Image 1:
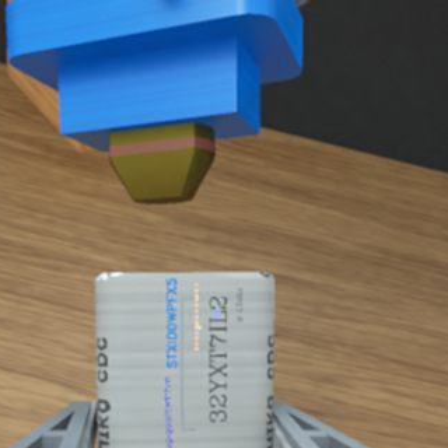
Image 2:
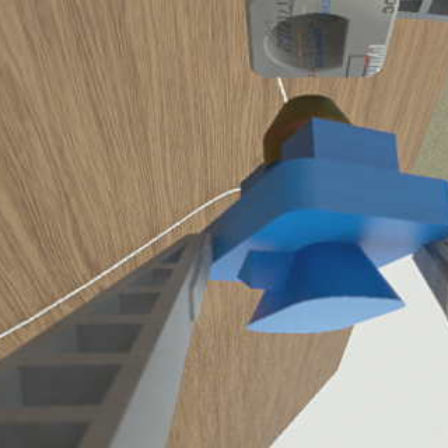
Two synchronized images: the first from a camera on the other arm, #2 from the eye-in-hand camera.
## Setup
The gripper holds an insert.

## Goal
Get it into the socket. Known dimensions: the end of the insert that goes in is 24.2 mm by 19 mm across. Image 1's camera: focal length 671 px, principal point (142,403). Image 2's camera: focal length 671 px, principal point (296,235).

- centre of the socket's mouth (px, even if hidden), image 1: (169,278)
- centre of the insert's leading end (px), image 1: (162,200)
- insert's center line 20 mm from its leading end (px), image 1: (161,109)
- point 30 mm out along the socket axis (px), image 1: (168,143)
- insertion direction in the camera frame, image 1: [0.01, 0.99, 0.13]
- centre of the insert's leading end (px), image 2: (308,107)
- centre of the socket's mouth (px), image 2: (314,44)
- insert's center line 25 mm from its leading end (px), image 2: (314,199)
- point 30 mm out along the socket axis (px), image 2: (318,148)
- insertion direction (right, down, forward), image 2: [-0.02, -0.95, 0.31]
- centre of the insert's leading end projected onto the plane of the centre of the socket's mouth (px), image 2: (306,47)
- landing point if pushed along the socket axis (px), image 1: (163,278)
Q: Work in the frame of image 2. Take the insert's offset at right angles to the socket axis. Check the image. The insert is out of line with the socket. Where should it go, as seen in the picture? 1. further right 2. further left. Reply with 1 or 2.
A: 1
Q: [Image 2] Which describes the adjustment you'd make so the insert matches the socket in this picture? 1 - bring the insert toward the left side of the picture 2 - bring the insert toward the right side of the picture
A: 2
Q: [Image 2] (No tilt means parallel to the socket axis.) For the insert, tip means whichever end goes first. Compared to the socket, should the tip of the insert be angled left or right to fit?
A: Right.
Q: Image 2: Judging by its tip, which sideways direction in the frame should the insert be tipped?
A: Right
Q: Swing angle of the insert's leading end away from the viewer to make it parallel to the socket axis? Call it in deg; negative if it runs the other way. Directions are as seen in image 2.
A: 0.9
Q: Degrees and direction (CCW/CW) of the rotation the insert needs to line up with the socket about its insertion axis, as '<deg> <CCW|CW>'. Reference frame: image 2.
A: 26.0 CCW
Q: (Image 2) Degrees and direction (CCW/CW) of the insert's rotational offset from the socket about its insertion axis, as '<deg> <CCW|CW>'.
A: 26.0 CW
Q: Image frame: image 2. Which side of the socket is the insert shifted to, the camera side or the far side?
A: The far side, 1.1 mm.
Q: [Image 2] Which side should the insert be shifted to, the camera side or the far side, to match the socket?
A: The camera side, 1.1 mm.
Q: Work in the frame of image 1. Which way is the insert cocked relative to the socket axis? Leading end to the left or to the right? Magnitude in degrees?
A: 0.6° right
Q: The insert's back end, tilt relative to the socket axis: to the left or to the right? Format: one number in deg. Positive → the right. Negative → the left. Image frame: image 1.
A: -0.6
